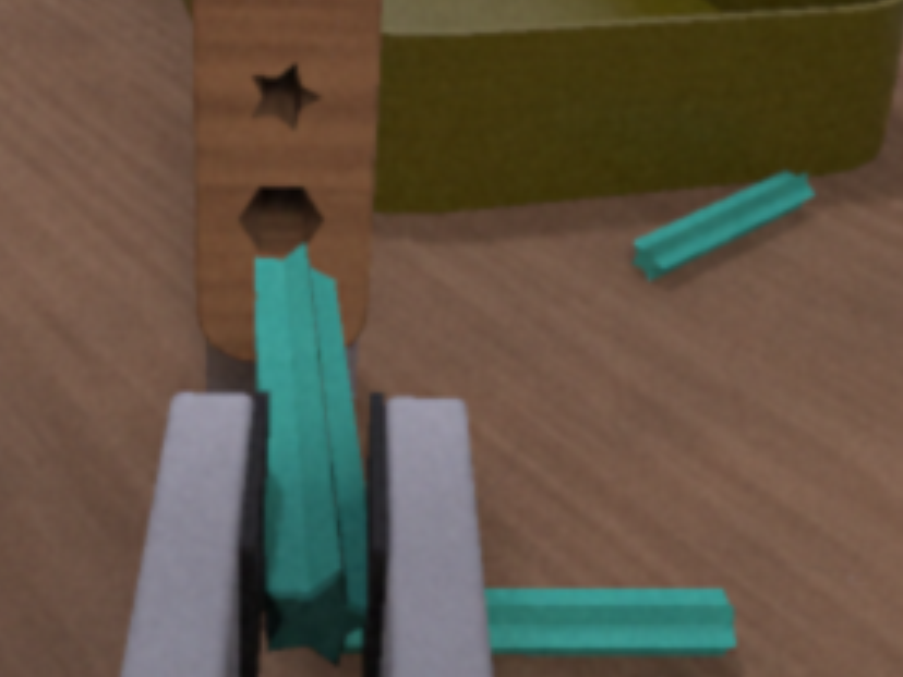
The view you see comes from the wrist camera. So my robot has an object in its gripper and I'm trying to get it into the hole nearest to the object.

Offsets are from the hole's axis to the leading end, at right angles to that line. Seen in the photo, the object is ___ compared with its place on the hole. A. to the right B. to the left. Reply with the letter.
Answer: A
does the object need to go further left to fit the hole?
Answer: yes
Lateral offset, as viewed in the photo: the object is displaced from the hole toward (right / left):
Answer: Right
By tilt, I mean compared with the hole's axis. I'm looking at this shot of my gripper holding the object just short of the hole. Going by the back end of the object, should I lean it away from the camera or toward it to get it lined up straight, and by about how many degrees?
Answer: Away from the camera, 3°
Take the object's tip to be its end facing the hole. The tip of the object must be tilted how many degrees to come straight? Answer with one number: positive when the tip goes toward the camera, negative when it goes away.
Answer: +3°
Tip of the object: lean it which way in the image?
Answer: Right
